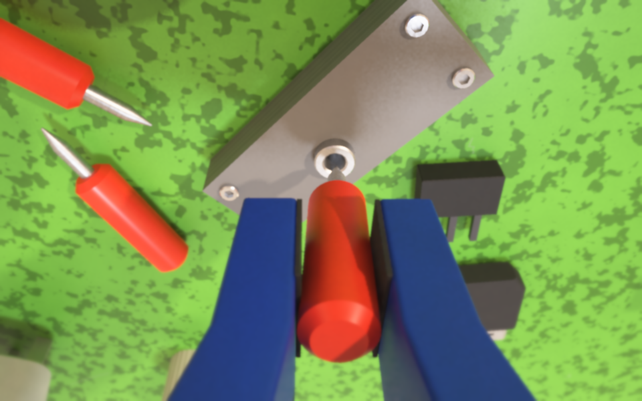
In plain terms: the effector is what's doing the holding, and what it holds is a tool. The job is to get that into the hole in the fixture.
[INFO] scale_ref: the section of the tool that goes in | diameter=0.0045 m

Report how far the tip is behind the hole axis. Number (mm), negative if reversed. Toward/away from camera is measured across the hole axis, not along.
-1.1
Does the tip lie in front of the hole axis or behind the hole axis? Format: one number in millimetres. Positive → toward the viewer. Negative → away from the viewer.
1.1
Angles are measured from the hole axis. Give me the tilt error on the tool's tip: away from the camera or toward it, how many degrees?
Away from the camera, 12°
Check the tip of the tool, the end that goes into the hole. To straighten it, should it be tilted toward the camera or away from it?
Toward the camera
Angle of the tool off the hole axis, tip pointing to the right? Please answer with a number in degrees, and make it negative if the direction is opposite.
1
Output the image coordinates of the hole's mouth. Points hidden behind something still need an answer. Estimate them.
[335, 163]
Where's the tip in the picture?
[336, 167]
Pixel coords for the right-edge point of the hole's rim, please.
[346, 162]
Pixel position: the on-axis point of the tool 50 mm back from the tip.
[338, 294]
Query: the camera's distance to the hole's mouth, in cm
12.9 cm
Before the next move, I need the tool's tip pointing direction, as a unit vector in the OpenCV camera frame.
[0.02, -0.49, 0.87]
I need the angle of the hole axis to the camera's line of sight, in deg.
37°
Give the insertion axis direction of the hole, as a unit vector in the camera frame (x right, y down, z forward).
[-0.02, -0.65, 0.76]
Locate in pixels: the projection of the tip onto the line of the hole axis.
[335, 170]
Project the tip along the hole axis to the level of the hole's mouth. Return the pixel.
[335, 160]
